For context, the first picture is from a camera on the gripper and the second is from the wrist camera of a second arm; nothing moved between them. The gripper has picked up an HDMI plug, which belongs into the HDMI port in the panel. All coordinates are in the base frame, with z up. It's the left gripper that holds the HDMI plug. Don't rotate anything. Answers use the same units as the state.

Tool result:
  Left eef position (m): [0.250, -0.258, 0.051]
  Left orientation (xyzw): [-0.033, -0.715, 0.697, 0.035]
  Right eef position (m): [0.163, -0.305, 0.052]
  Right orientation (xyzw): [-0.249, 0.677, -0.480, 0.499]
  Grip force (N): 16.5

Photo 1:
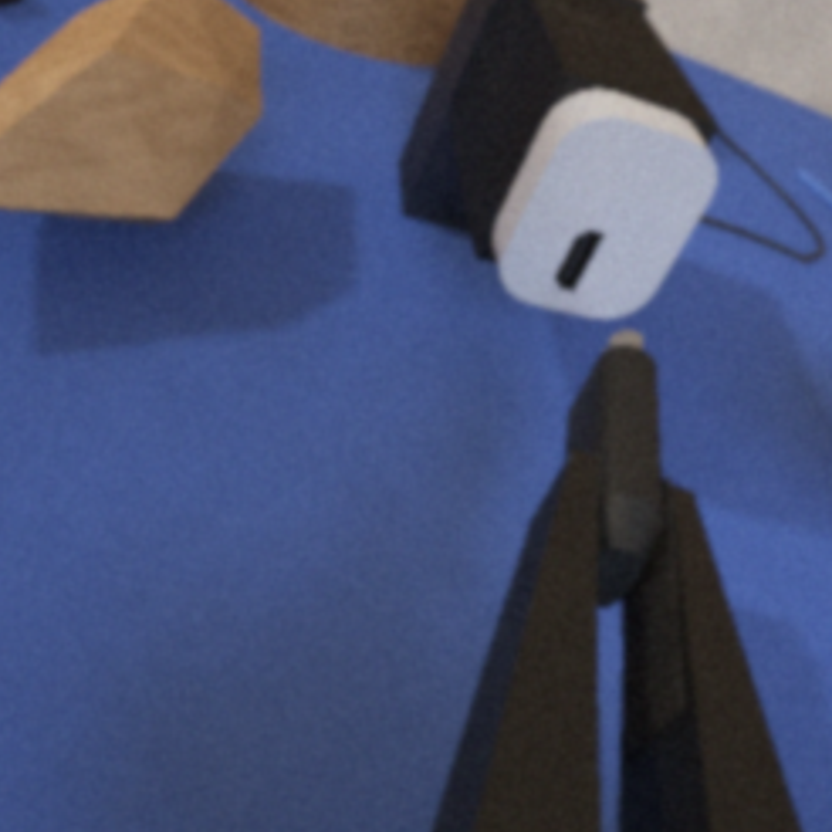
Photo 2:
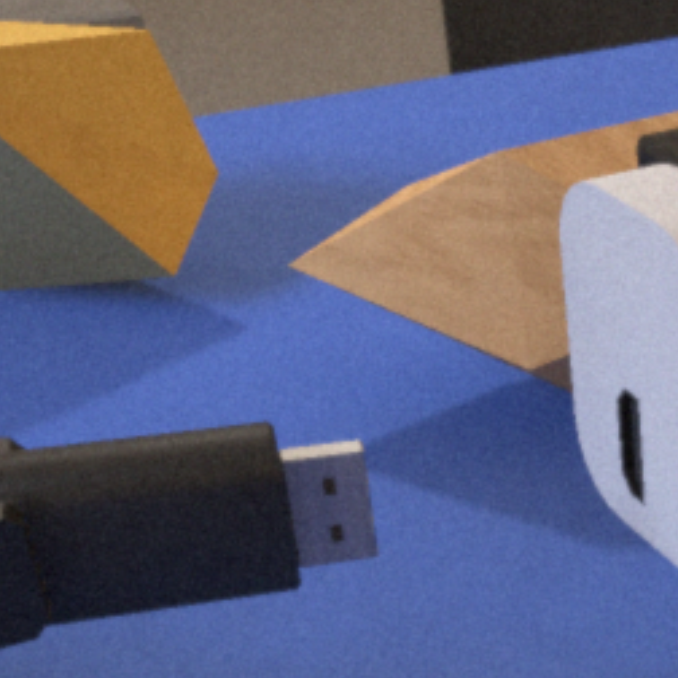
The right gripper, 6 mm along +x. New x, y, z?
[0.169, -0.305, 0.052]
